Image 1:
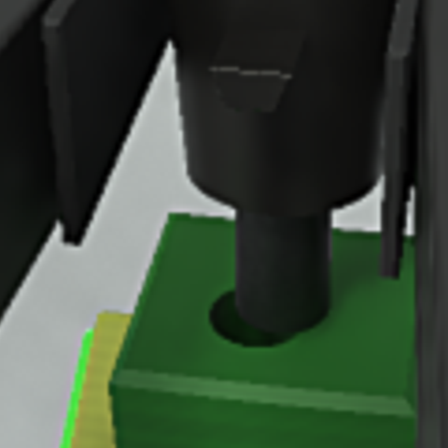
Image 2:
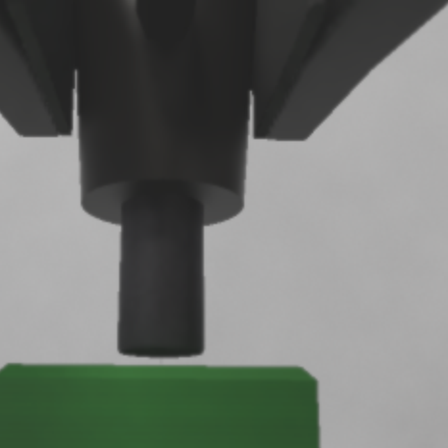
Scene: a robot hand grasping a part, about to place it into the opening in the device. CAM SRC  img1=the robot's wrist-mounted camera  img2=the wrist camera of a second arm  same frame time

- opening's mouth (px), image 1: [258, 315]
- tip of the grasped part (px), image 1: [283, 308]
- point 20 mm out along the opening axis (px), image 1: [255, 148]
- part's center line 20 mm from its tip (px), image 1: [284, 128]
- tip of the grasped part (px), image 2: [160, 353]
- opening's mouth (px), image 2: [137, 365]
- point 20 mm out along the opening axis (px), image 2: [141, 178]
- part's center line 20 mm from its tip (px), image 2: [162, 173]
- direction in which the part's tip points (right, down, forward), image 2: [-0.01, 0.94, -0.35]
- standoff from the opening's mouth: 1 mm
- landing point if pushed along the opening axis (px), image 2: [160, 365]
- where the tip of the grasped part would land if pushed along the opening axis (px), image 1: [283, 317]
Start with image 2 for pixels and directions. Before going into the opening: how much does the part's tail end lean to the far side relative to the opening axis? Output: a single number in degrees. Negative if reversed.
6
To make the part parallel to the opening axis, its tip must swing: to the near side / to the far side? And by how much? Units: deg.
6° to the far side
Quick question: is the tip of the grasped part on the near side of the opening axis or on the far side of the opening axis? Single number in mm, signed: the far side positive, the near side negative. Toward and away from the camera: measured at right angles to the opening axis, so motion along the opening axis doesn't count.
0
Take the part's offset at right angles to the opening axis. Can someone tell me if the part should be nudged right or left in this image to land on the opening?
It should be nudged left.
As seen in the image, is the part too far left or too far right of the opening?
Too far right
